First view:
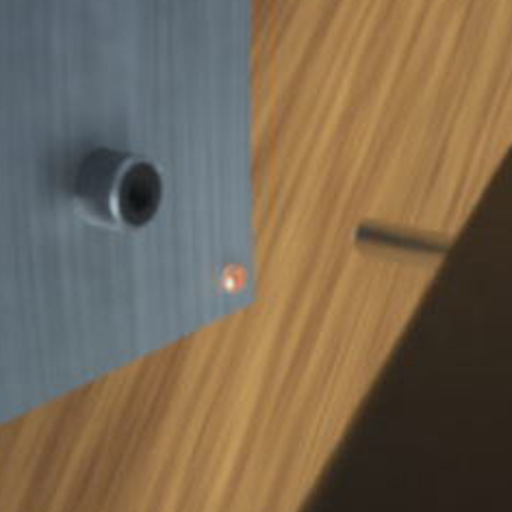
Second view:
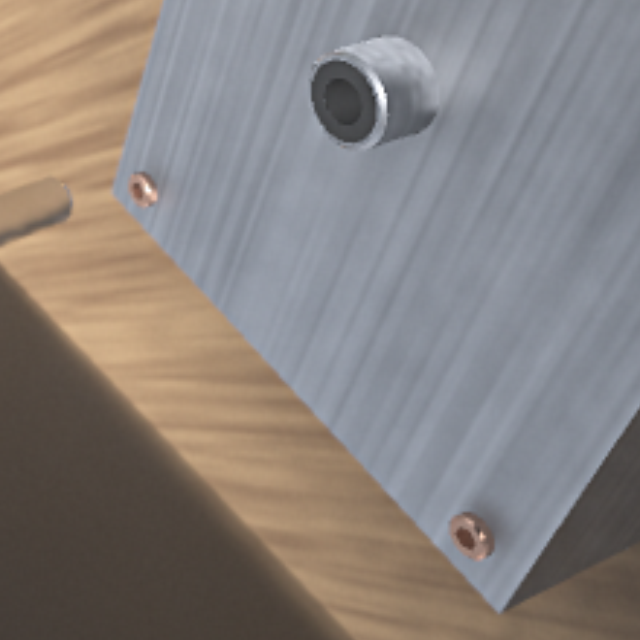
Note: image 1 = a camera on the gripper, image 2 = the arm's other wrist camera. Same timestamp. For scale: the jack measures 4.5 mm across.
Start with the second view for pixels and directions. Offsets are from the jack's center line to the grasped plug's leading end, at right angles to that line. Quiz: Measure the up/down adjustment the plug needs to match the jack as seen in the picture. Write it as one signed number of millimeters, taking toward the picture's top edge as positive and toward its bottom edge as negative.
+0.9 mm
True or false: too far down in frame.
True
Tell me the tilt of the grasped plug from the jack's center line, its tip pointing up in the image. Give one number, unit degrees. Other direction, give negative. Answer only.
+4
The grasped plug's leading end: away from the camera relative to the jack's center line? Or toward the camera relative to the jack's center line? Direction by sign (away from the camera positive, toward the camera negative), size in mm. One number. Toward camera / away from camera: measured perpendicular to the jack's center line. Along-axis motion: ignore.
-0.4
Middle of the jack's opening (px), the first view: [140, 194]
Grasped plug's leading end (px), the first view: [360, 235]
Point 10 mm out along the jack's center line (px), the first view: [203, 206]
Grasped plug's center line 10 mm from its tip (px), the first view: [441, 252]
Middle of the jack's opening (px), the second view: [343, 101]
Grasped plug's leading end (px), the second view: [61, 197]
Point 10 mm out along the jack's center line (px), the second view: [259, 126]
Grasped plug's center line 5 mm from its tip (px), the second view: [13, 215]
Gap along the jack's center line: 31.8 mm
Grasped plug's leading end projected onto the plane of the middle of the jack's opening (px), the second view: [349, 109]
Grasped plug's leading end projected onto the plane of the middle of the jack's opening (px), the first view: [134, 193]
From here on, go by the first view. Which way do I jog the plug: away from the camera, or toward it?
away
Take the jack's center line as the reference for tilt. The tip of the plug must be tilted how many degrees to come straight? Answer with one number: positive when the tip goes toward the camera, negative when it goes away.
+4°
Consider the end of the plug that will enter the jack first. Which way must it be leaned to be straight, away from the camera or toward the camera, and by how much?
Toward the camera, 4°
